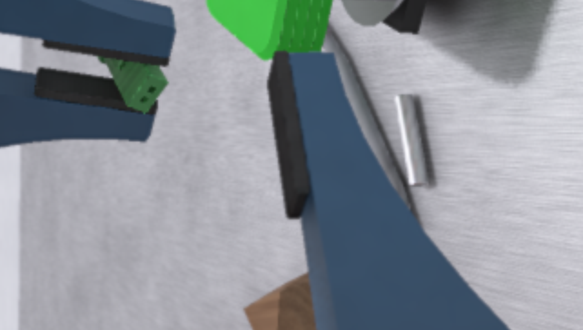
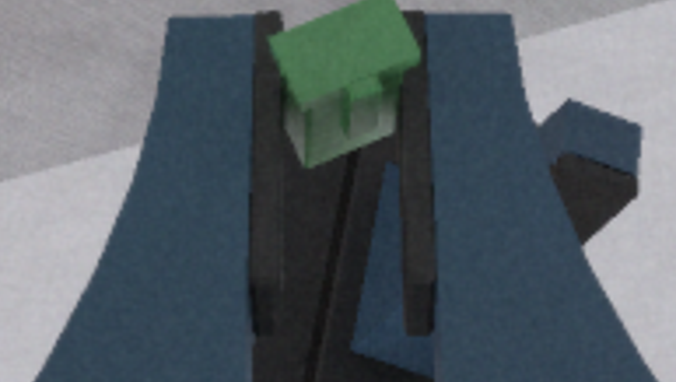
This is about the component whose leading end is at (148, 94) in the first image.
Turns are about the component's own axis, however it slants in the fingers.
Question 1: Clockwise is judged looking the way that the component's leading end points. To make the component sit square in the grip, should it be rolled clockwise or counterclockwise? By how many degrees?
clockwise, 24°
